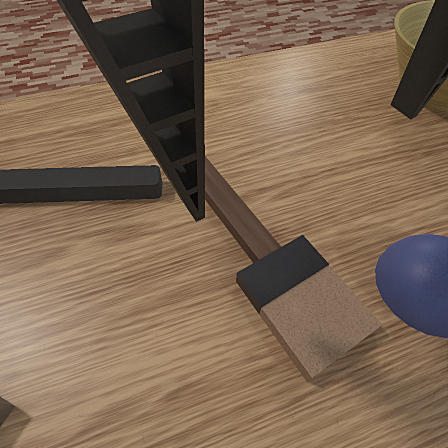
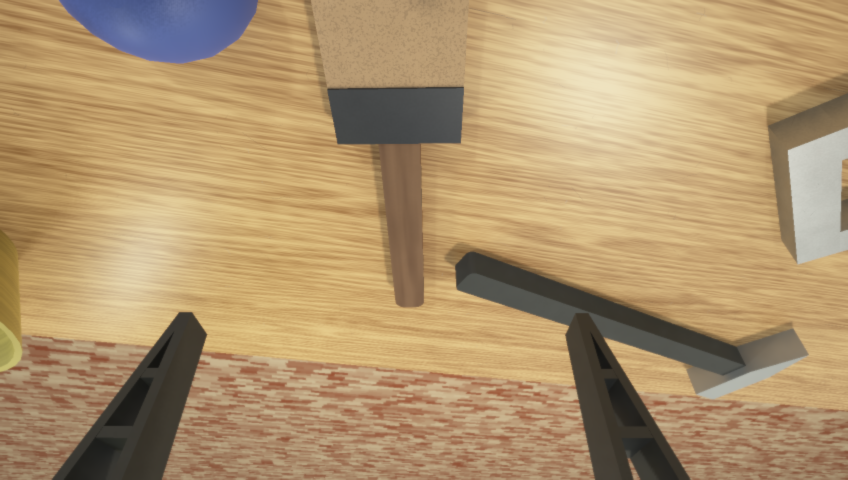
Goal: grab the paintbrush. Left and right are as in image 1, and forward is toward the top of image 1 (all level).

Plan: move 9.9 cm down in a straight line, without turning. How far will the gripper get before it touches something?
All the way
